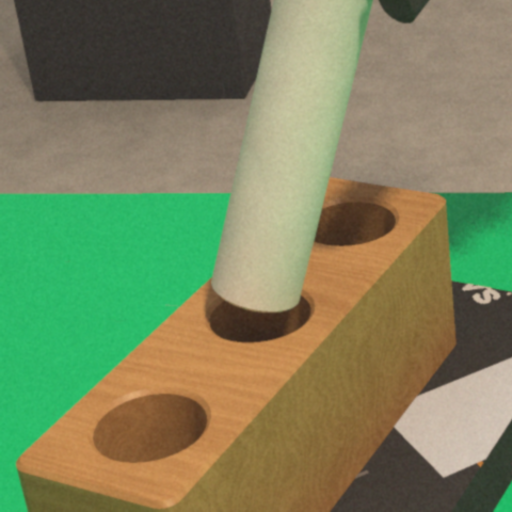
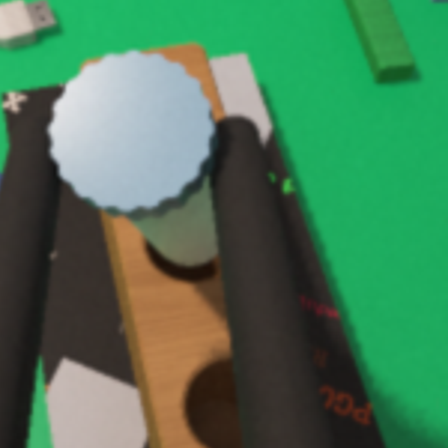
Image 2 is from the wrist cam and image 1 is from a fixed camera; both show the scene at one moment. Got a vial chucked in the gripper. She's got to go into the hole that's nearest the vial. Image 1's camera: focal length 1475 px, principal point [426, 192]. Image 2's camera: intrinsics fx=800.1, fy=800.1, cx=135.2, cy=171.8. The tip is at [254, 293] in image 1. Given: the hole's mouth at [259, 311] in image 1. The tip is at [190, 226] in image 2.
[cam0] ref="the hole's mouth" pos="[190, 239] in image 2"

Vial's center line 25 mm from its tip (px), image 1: [275, 206]
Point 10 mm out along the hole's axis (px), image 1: [255, 279]
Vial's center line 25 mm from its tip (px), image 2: [180, 210]
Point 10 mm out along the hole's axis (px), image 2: [192, 223]
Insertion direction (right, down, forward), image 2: [0.00, 0.52, 0.86]
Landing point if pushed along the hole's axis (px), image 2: [189, 236]
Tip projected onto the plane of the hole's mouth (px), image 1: [257, 313]
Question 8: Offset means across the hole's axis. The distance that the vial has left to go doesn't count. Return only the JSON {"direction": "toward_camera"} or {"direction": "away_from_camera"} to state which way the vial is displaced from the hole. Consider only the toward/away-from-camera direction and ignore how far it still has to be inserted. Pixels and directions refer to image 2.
{"direction": "away_from_camera"}
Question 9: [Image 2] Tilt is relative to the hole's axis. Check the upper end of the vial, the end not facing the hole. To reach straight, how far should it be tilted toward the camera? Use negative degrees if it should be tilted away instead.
-19°
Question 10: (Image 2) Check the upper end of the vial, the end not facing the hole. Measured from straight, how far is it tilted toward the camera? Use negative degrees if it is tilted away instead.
19°
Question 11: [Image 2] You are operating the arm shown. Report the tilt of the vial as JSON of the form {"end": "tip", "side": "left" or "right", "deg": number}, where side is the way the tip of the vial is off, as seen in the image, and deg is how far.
{"end": "tip", "side": "right", "deg": 7}
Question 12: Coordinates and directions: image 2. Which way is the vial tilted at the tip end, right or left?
Right
